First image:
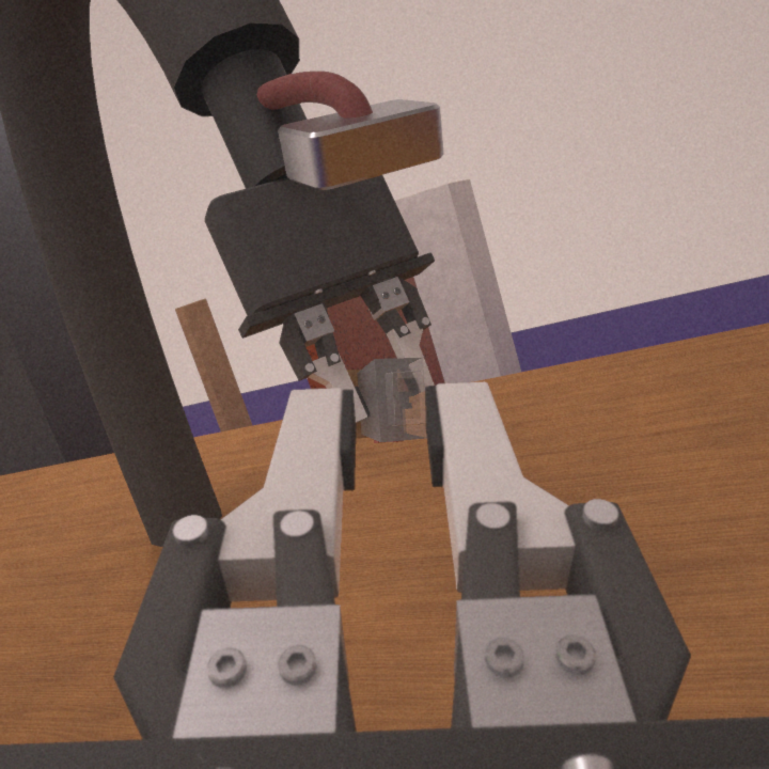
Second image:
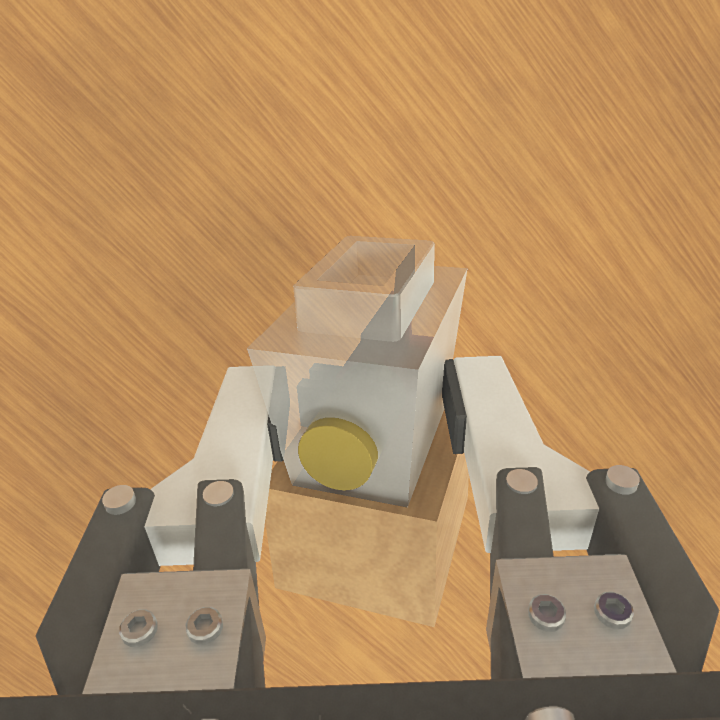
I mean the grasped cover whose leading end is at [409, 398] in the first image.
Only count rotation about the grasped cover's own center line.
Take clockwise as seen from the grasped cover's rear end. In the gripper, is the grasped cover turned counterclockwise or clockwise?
Counterclockwise
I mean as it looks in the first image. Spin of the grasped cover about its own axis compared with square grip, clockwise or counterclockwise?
Clockwise
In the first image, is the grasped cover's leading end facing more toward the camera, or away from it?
Toward
